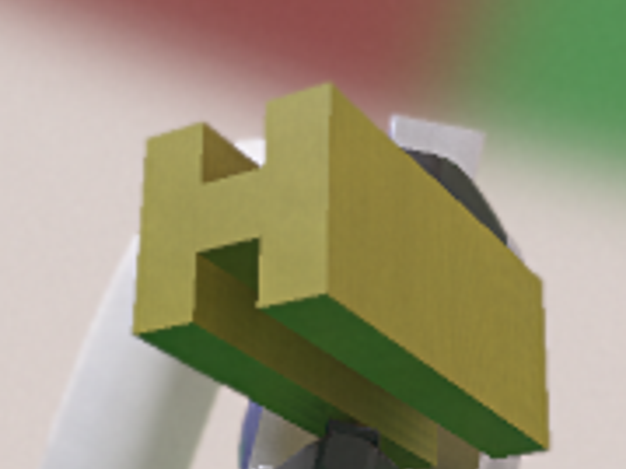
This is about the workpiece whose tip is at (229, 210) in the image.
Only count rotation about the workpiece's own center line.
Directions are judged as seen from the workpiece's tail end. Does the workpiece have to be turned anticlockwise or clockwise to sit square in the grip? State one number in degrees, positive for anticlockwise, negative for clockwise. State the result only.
15
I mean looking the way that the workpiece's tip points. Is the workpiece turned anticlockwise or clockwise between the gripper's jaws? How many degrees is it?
15 degrees clockwise
